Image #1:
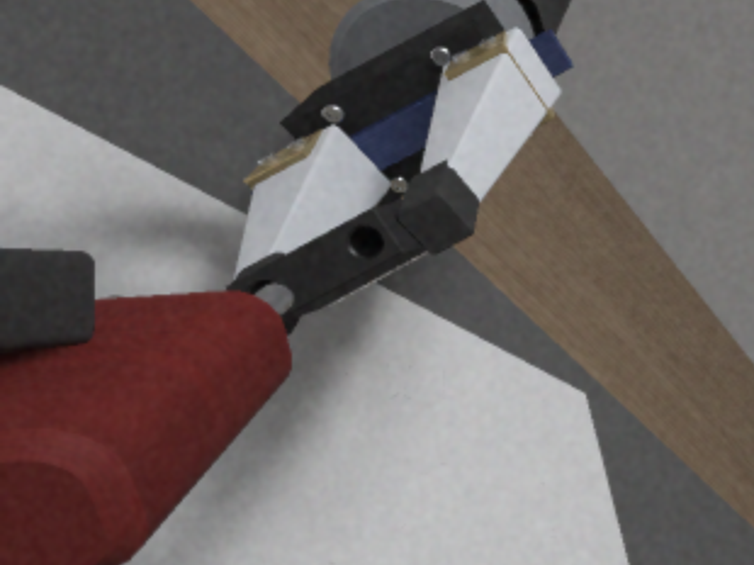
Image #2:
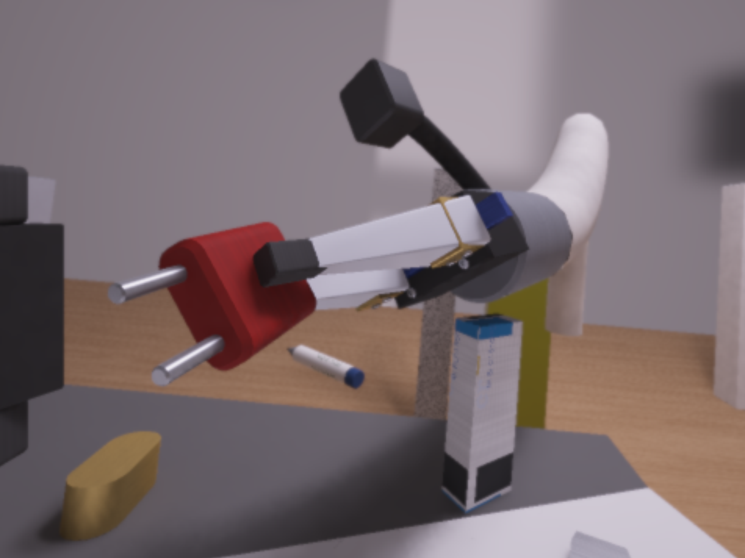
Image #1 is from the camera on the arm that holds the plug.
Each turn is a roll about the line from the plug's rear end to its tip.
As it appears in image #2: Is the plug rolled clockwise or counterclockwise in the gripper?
clockwise
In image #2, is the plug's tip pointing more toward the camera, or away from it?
toward
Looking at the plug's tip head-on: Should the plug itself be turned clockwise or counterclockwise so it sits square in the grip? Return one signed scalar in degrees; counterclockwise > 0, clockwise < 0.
+5
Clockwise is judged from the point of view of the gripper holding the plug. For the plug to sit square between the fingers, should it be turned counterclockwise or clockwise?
clockwise
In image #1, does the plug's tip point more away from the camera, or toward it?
away
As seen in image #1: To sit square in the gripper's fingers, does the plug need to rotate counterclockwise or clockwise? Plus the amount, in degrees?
5° clockwise
